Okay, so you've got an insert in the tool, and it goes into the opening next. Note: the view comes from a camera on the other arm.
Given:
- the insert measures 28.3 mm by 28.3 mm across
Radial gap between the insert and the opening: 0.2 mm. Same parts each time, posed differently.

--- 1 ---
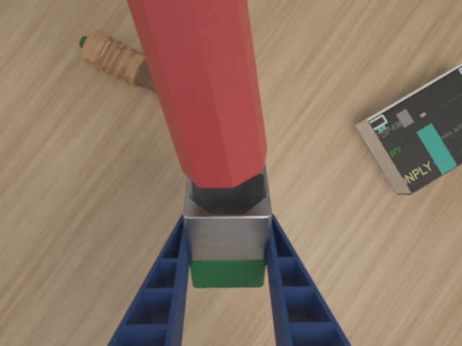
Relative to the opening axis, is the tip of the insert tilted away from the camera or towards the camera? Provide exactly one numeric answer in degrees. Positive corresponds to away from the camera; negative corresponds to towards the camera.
-4

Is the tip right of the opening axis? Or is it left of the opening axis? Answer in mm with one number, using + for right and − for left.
-0.5
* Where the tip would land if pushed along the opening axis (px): [226, 190]

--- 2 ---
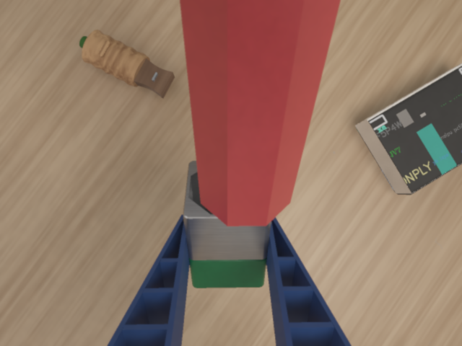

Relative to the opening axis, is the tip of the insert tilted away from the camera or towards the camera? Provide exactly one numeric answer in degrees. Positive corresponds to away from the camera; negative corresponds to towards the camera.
+10

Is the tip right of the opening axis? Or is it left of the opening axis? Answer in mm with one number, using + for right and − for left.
+6.2
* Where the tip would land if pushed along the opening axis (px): [243, 214]

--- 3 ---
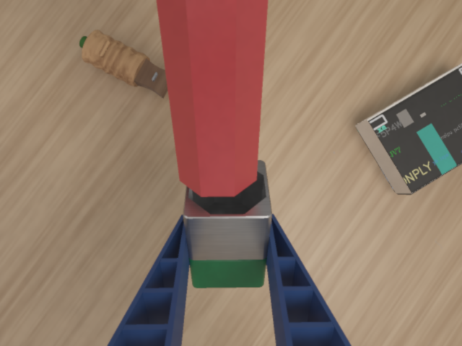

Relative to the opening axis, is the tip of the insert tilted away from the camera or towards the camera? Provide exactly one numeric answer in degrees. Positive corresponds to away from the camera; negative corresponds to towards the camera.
0

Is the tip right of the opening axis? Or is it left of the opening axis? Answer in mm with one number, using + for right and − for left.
-3.3
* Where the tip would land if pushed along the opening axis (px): [218, 178]
